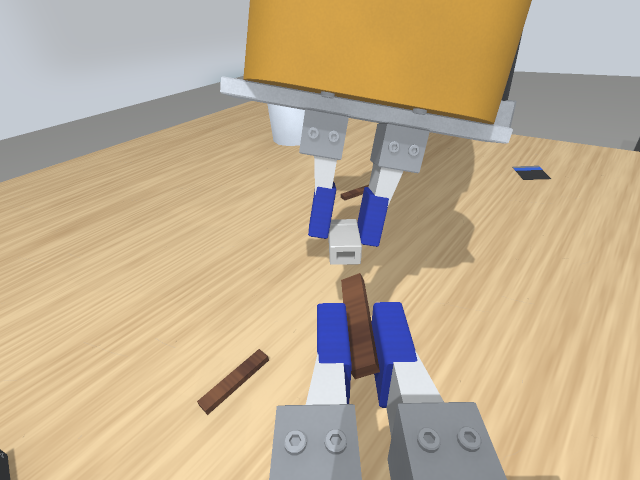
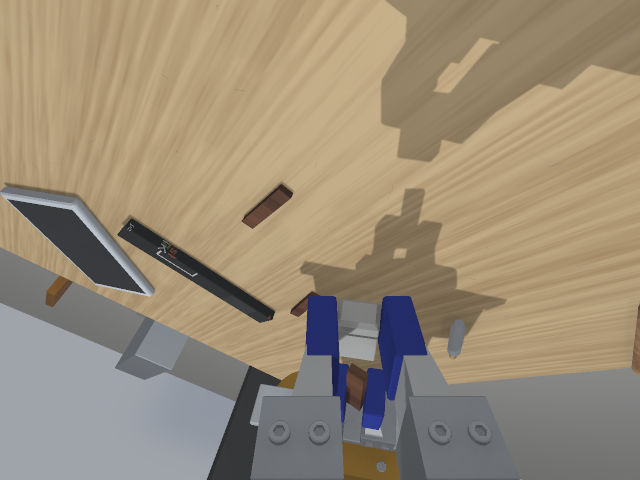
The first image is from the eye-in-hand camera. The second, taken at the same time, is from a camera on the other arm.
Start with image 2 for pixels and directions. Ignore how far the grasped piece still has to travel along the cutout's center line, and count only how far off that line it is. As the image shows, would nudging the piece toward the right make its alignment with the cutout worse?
Yes

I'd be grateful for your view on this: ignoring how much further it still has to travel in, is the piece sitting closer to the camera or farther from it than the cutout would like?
closer

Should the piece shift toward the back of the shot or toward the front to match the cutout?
Toward the back
